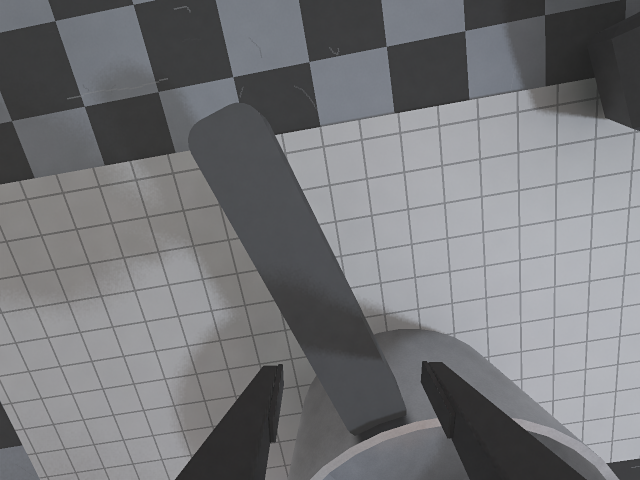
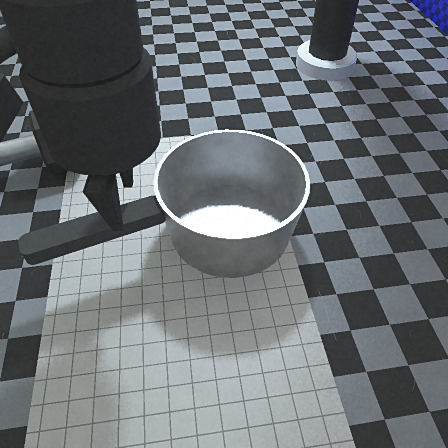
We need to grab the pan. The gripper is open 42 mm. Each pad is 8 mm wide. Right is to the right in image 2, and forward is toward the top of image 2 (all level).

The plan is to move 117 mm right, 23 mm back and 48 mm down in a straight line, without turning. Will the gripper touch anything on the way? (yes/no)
yes
